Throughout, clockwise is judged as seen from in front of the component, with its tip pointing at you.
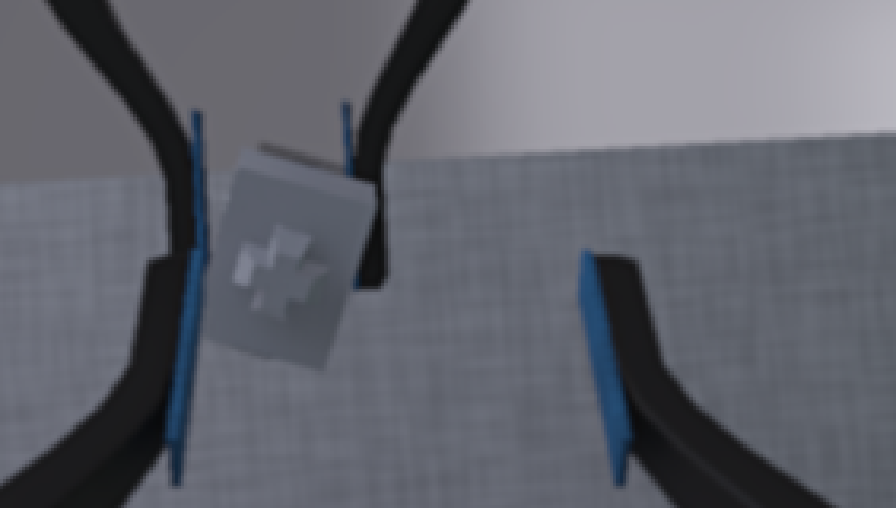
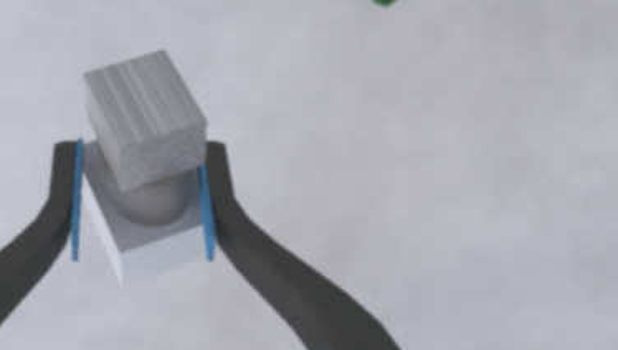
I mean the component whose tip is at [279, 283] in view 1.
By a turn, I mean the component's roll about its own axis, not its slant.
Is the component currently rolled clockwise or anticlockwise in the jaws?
clockwise
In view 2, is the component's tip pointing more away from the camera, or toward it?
away
